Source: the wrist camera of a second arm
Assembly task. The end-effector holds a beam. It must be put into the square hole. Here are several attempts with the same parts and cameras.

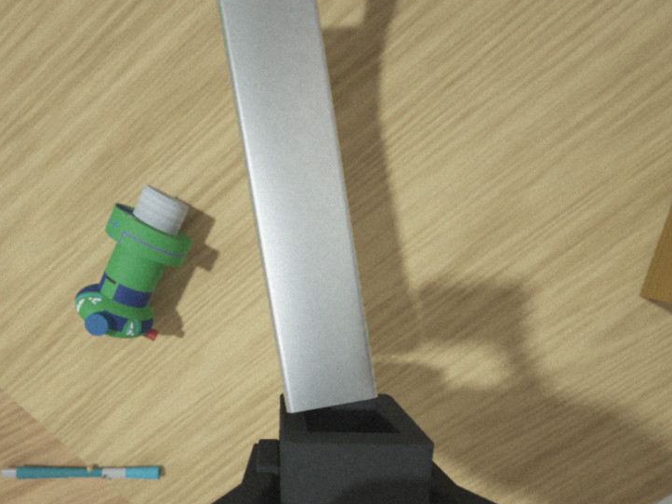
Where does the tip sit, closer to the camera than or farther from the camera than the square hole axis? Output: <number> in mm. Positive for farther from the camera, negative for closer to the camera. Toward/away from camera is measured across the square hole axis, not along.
-1.0

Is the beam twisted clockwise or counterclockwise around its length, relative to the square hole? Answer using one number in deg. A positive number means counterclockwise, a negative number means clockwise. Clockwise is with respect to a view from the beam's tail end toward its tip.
+1

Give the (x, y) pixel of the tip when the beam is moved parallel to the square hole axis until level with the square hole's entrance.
x=325, y=413

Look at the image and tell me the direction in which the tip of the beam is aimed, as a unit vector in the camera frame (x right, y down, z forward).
[0.17, 0.98, 0.08]

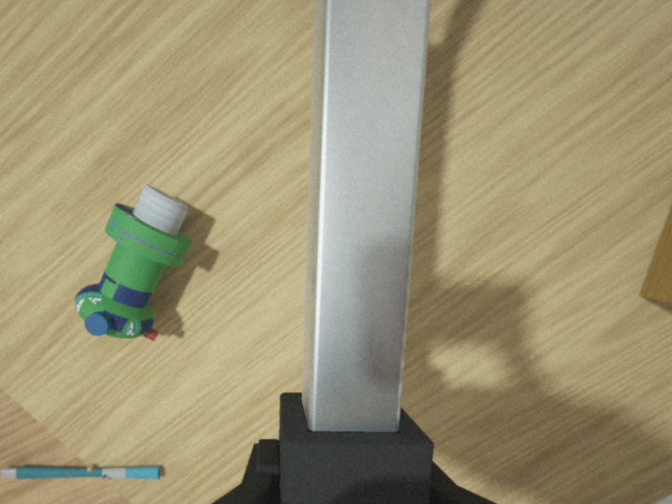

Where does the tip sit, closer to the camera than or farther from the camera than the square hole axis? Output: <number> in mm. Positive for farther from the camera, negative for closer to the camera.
0.0

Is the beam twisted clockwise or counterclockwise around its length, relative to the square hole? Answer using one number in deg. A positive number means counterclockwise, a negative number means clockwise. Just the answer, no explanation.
0

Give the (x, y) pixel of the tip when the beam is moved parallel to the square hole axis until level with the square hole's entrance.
x=345, y=414

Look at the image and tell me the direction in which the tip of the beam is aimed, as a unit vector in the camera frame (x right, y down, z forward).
[-0.02, 0.99, 0.15]

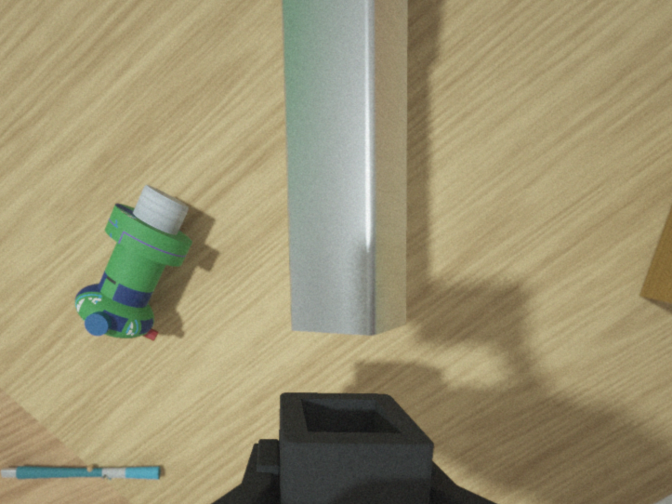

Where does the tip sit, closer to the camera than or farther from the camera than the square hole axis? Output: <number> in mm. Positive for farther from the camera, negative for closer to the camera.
-1.9

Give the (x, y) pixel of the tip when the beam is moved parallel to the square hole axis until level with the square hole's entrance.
x=344, y=416

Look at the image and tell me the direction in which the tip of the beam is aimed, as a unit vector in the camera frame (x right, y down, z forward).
[0.04, 0.99, 0.12]

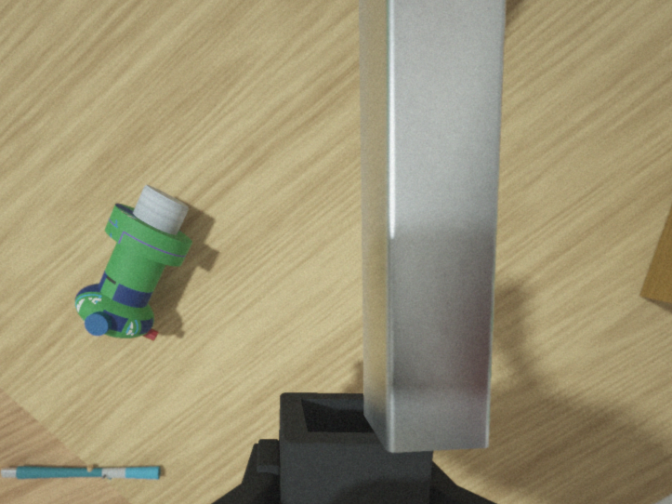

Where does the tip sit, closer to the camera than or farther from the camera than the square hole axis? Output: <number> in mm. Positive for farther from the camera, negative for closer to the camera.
-4.8

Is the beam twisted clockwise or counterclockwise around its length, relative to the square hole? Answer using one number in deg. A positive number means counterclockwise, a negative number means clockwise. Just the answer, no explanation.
0

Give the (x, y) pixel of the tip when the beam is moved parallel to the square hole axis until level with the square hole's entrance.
x=419, y=432

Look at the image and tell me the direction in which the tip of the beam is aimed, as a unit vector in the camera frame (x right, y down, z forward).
[0.05, 0.99, 0.15]

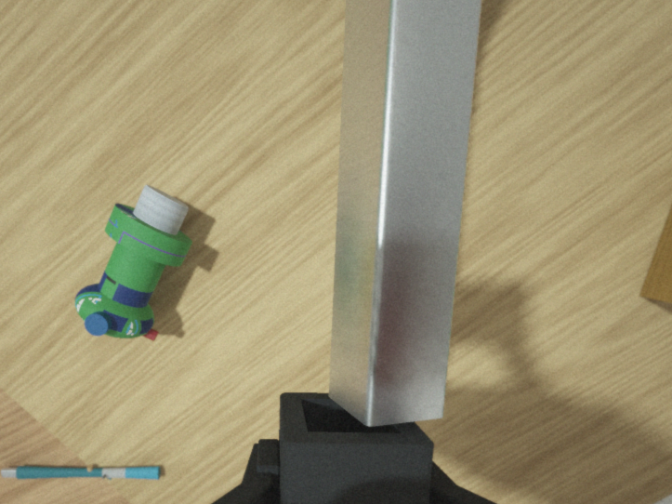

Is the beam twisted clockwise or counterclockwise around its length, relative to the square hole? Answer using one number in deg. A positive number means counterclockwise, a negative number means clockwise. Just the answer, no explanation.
+17

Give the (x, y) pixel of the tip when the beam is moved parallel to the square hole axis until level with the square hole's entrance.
x=381, y=414

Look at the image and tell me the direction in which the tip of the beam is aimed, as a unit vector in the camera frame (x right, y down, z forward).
[-0.02, 0.99, 0.15]

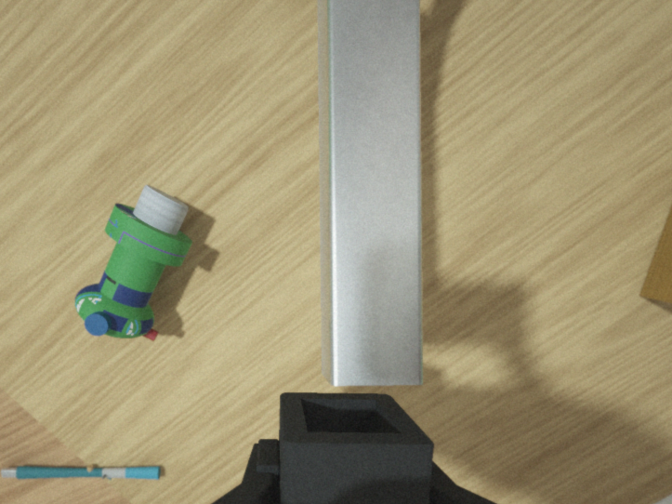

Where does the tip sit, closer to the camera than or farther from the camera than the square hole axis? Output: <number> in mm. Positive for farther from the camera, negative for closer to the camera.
+1.3

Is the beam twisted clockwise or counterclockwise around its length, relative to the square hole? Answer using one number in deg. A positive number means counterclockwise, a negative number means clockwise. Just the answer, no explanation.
-2

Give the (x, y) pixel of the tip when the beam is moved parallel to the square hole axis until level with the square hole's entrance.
x=365, y=414

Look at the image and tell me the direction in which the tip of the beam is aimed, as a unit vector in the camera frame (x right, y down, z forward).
[0.01, 1.00, 0.01]
